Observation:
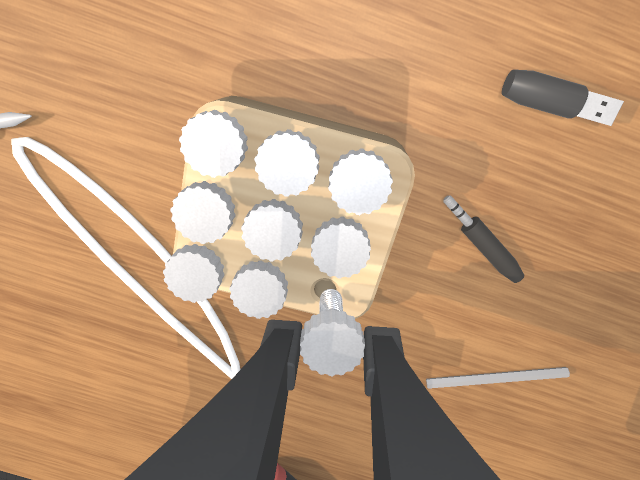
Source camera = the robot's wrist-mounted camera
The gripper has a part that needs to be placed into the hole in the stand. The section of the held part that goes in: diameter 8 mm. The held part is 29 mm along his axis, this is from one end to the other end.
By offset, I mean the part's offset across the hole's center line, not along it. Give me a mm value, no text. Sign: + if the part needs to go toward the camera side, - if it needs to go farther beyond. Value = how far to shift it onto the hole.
-1

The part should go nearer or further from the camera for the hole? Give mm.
Further, 1 mm.

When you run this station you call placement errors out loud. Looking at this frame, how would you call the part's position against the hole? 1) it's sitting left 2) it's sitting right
2

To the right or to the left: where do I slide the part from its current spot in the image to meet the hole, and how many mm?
To the left, 2 mm

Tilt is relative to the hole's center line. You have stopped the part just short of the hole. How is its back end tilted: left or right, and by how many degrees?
Right, 3°

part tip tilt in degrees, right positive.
-3

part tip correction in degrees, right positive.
3
